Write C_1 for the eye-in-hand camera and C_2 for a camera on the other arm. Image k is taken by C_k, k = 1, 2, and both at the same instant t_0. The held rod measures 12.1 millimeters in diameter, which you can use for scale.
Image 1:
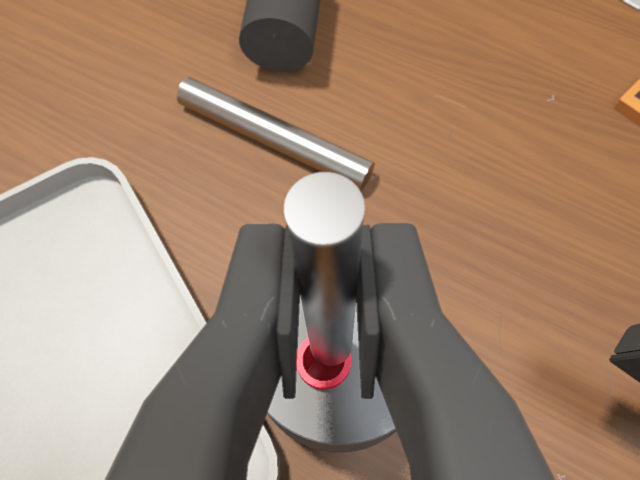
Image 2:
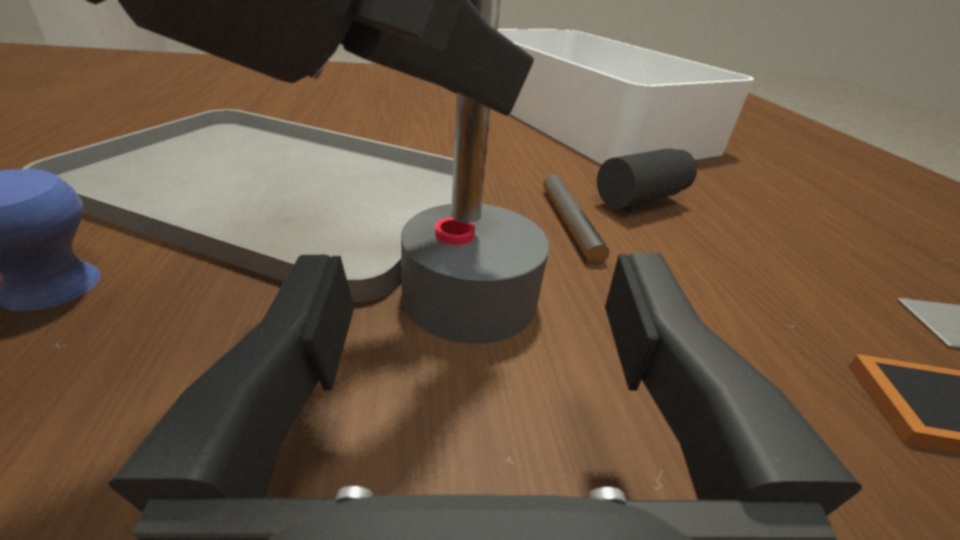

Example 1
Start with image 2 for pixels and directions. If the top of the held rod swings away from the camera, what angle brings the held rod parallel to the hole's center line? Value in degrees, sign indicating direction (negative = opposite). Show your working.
Lower end at [465, 215]
50 mm back along its center line: [475, 82]
If it were straight, that would be at [476, 83]
The difference has a component of 0.4 px further from the camera
At about 0.7 px/mm, that's 0.4 / 0.7 = 0.6 mm
Its top leans asin(0.6 / 50) = 1° that way, so its lower end points nearer to the camera
So: -1
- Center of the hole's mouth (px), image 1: [323, 359]
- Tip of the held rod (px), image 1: [331, 344]
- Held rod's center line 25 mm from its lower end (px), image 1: [329, 320]
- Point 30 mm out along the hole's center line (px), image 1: [322, 333]
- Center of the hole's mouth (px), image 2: [455, 227]
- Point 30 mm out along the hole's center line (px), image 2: [460, 155]
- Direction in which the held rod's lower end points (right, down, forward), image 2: [-0.07, 0.82, 0.56]
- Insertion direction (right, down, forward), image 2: [-0.08, 0.82, 0.57]
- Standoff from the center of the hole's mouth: 5.5 mm
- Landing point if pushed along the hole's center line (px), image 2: [464, 227]
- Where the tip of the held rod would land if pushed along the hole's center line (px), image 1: [331, 349]

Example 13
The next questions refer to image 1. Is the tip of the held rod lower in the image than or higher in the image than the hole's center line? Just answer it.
Higher
